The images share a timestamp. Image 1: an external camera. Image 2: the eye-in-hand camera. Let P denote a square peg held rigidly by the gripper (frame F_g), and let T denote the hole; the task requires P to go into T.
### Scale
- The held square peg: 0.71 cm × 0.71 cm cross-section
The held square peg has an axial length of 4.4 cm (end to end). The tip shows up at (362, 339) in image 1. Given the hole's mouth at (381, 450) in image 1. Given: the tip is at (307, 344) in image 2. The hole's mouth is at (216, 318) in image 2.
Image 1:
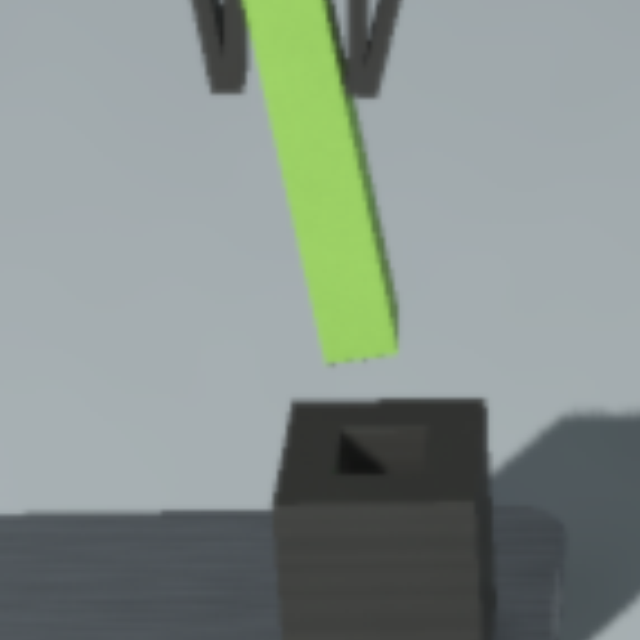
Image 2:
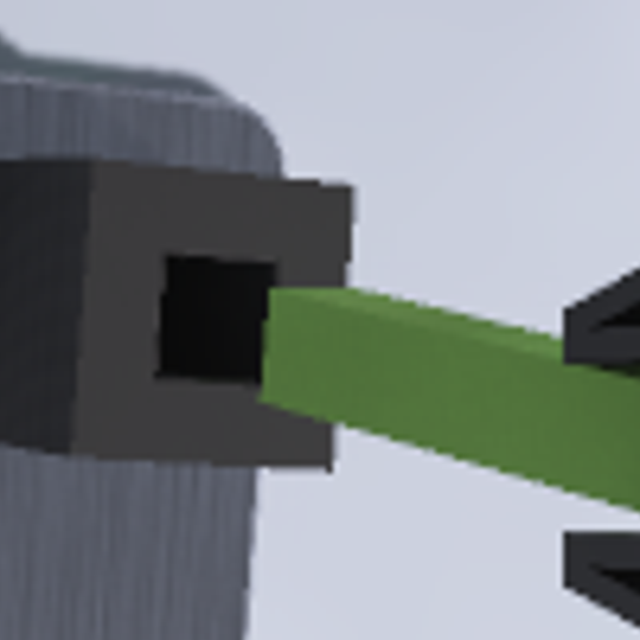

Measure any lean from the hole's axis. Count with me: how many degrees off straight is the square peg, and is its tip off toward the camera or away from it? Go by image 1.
8.2 degrees, away from the camera.
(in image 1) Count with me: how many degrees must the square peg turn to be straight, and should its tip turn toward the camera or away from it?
8.2 degrees, toward the camera.
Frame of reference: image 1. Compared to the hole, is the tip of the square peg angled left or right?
Right.
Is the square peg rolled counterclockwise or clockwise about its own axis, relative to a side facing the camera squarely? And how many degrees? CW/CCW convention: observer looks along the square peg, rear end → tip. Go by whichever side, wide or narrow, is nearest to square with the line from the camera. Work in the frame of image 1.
Hard to tell from this view: somewhere between 12.0° clockwise and 16.0° counterclockwise. A closer look or another angle would help.
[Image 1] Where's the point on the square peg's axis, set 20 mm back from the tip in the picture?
(326, 174)
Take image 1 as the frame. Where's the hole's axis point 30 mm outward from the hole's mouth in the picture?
(364, 179)
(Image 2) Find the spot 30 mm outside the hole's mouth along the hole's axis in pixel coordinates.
(445, 338)
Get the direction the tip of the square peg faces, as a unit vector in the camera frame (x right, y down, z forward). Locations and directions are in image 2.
[-0.59, -0.18, 0.78]
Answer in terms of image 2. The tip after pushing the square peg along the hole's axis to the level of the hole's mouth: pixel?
(217, 335)
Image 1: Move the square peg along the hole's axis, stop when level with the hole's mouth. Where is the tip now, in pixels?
(369, 451)
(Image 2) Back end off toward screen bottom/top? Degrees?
Toward screen bottom, 5.8°
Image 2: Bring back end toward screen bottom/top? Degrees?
Toward screen top, 5.8°
